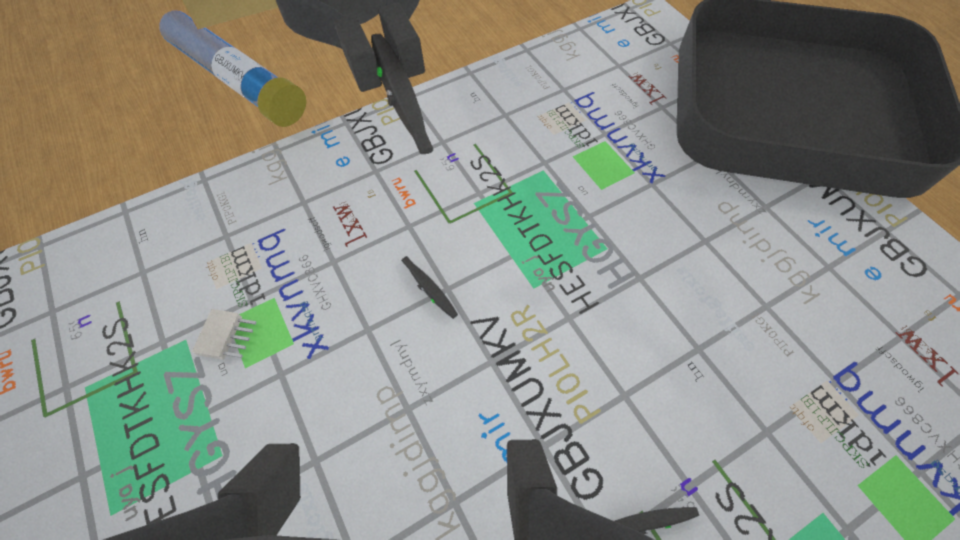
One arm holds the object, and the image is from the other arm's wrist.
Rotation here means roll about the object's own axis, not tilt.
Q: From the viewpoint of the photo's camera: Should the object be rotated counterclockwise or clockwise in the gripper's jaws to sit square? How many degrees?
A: Counterclockwise, 17 deg
